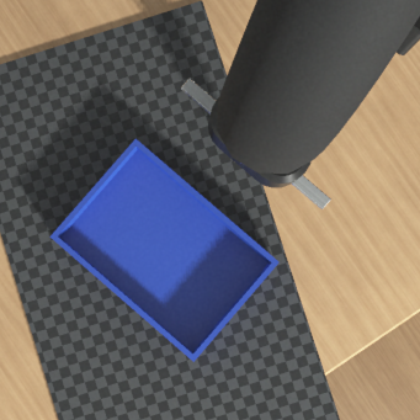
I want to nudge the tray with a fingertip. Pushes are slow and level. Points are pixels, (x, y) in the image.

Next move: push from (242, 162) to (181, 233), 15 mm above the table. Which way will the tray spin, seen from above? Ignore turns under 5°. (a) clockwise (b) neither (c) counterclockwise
b
